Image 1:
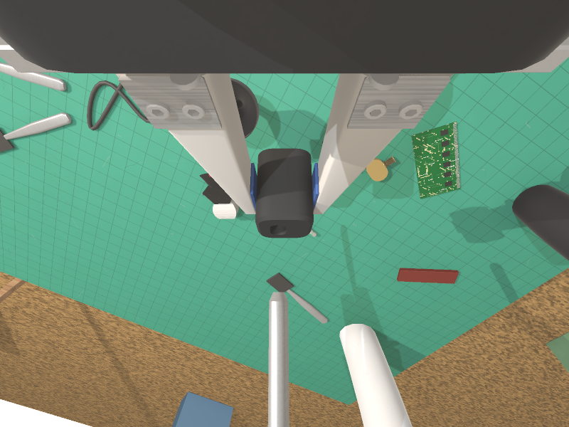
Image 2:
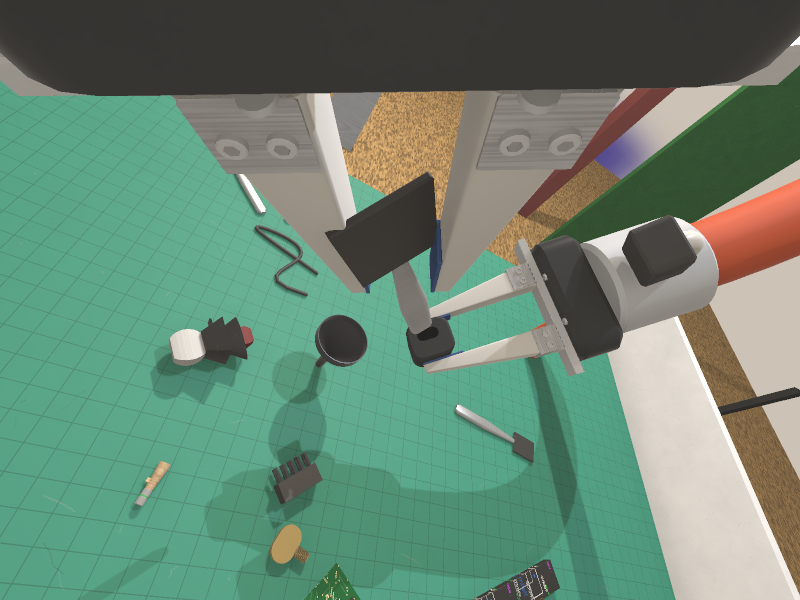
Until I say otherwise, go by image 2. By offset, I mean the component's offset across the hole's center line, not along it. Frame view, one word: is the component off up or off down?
down

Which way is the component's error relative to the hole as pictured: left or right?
Left

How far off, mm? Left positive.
5 mm

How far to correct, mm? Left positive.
-5 mm

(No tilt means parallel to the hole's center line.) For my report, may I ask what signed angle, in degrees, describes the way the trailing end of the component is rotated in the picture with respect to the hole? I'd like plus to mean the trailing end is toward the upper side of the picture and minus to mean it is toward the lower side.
-2°

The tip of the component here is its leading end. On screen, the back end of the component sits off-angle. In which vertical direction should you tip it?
Up

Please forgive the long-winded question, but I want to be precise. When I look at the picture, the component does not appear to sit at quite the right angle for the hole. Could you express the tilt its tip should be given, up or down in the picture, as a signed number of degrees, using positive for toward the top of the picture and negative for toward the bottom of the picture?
-2°

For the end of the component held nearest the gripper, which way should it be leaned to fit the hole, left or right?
right

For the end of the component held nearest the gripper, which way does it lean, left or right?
left

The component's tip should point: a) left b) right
a

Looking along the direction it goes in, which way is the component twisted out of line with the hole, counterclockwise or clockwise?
It's twisted 14° counterclockwise out of line.

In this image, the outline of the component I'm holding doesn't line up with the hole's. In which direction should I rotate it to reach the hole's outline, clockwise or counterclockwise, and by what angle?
Clockwise, 14°.

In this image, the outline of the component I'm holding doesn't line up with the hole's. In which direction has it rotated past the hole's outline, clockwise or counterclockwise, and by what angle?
Counterclockwise, 14°.

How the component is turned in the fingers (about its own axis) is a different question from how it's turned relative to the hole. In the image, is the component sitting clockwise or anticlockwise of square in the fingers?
anticlockwise
